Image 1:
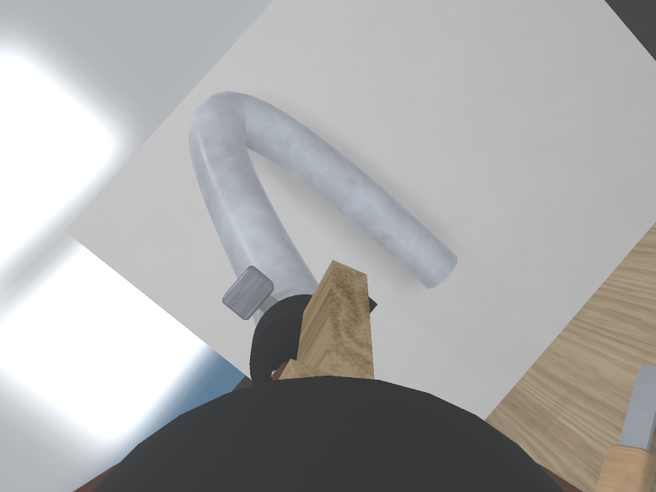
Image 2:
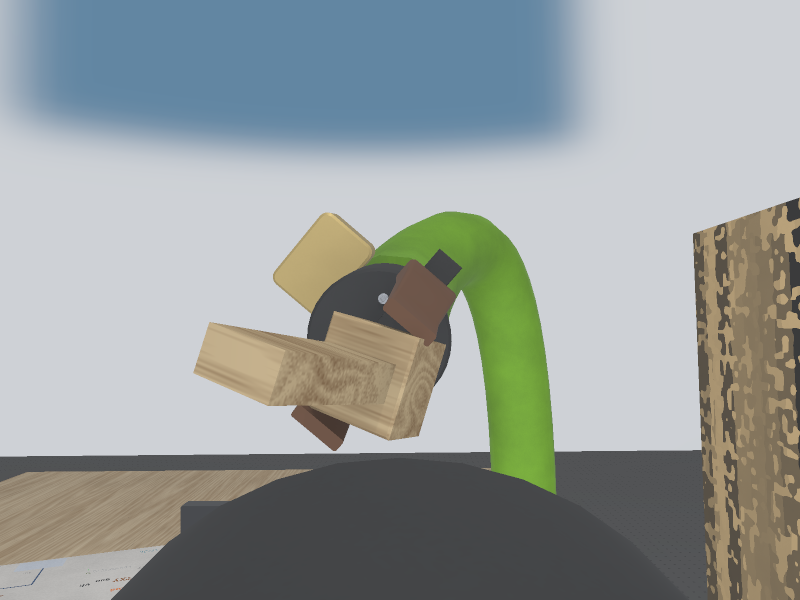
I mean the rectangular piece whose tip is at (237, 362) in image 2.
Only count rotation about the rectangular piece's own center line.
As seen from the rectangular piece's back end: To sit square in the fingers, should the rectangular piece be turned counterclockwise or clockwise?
Counterclockwise
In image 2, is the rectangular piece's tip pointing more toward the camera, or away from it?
Toward
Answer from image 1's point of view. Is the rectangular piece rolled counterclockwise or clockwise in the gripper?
Clockwise
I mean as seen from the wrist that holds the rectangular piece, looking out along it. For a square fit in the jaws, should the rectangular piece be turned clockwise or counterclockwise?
Counterclockwise
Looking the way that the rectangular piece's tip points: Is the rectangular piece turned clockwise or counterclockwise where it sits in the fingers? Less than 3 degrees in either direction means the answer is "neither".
Clockwise
